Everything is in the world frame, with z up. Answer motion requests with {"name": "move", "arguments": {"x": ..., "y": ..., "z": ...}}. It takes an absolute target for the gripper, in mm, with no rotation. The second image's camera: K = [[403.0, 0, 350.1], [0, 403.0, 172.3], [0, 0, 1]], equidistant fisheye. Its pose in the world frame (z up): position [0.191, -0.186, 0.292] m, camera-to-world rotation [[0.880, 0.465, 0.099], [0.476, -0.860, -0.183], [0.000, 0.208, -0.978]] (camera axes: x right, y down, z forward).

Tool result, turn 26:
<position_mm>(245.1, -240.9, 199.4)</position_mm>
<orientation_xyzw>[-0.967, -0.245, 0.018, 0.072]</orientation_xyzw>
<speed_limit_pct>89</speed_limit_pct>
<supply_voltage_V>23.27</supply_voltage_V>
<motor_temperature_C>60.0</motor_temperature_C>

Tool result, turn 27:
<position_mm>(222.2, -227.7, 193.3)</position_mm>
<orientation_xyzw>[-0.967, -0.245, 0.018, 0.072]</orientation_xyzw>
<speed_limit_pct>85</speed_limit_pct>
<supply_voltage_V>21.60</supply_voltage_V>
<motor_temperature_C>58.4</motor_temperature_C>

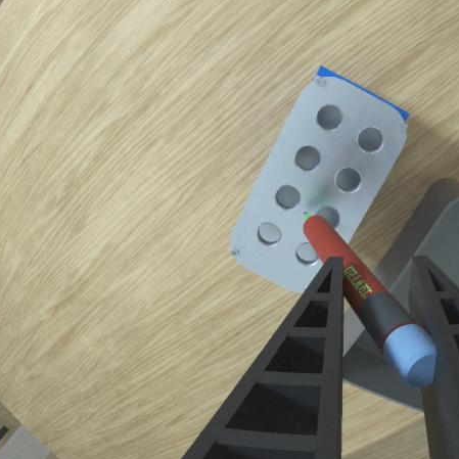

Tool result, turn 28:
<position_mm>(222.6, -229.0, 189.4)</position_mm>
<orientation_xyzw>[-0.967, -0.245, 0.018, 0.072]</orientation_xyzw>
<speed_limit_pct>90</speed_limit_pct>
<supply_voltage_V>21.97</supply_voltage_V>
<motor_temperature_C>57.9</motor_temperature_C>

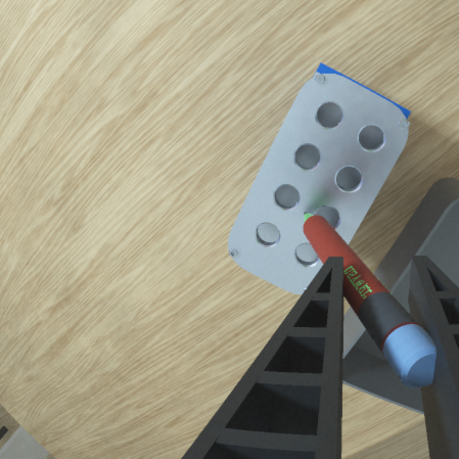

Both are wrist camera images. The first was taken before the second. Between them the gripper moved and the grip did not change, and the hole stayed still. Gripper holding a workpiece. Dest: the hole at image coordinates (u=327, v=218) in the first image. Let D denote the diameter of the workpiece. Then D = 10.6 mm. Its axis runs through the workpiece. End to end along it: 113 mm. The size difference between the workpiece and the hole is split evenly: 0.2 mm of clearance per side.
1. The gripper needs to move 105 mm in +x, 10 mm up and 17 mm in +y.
{"name": "move", "arguments": {"x": 327.6, "y": -212.0, "z": 199.4}}
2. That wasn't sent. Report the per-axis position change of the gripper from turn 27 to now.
(0.4, -1.3, -3.9)
